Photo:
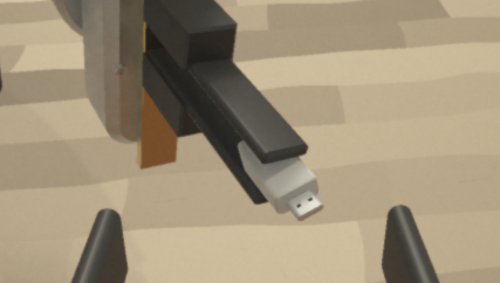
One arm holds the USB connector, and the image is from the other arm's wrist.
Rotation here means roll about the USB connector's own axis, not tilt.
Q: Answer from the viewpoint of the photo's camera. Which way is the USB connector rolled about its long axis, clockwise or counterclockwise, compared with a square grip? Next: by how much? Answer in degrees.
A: counterclockwise, 20 degrees

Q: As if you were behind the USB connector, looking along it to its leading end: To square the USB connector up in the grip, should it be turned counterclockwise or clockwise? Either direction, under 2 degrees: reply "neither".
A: counterclockwise

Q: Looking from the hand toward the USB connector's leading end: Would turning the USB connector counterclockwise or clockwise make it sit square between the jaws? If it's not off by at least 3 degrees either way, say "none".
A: counterclockwise
